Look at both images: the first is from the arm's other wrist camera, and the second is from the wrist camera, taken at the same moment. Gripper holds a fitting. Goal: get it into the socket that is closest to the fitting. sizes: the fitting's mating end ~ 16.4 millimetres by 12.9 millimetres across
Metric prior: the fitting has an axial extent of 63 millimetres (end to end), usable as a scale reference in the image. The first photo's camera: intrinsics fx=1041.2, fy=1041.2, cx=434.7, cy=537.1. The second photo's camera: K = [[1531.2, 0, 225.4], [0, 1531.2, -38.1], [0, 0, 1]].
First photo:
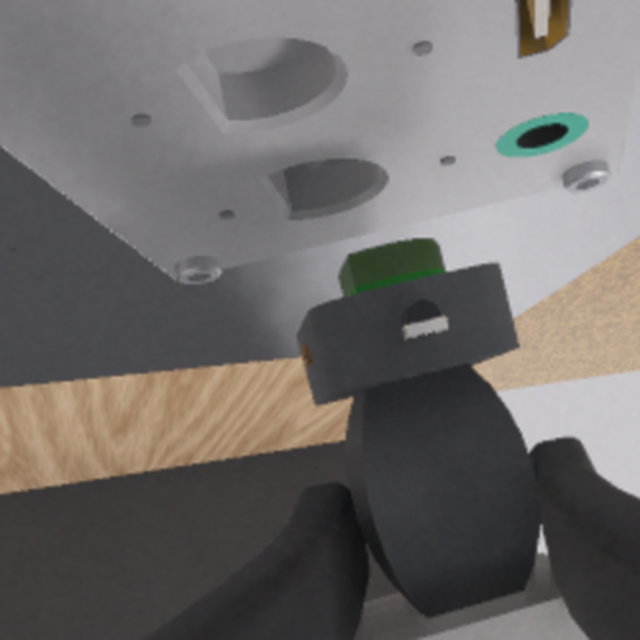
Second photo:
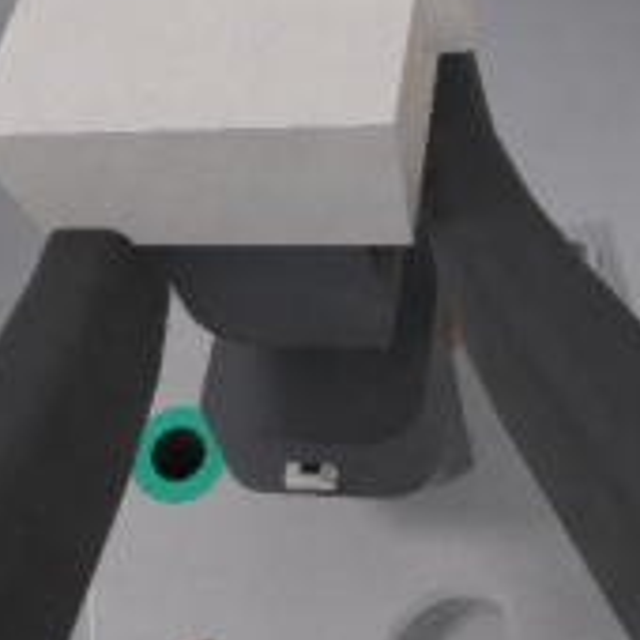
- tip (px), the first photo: (376, 255)
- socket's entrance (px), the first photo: (317, 191)
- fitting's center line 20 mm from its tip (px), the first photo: (415, 408)
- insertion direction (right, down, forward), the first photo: [-0.20, -0.98, 0.04]
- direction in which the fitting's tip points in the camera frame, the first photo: [-0.25, -0.96, -0.12]
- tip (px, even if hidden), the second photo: (360, 373)
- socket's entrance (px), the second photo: (421, 412)
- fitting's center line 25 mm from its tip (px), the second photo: (311, 234)
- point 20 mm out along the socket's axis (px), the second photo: (399, 335)
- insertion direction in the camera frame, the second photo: [0.21, 0.63, 0.75]
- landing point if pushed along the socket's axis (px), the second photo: (372, 407)
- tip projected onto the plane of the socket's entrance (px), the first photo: (361, 185)
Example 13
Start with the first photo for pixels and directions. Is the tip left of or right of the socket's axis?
right
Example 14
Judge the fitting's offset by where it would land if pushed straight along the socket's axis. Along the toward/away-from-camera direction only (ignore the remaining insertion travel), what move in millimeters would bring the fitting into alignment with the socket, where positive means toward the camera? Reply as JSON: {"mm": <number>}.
{"mm": 0.9}
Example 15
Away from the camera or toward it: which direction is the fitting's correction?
Toward the camera.
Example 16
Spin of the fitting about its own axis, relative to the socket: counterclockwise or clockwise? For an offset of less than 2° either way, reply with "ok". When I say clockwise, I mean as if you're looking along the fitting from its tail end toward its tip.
clockwise
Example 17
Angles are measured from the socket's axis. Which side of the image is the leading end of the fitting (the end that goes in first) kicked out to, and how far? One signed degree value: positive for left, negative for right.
3°
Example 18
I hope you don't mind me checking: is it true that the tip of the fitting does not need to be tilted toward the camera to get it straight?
Yes
